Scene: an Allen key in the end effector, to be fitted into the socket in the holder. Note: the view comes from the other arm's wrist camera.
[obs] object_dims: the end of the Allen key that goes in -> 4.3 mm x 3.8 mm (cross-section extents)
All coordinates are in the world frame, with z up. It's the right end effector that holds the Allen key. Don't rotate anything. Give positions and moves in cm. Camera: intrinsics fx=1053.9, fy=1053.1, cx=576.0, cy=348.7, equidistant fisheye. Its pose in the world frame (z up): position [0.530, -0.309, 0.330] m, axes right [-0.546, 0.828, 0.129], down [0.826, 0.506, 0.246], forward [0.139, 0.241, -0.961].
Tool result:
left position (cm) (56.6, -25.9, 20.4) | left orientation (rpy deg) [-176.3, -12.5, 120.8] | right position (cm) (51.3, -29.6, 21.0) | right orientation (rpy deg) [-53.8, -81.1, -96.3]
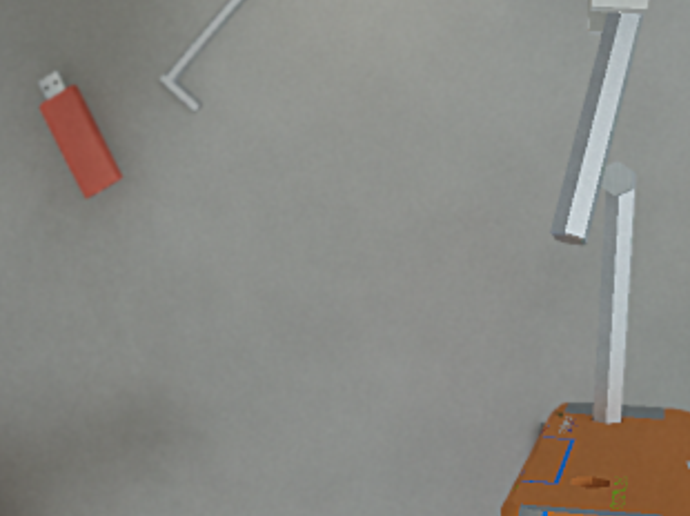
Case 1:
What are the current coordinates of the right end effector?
(51.3, -29.6, 21.0)

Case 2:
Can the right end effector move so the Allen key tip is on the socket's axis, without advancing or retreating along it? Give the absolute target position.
(51.1, -29.4, 21.5)
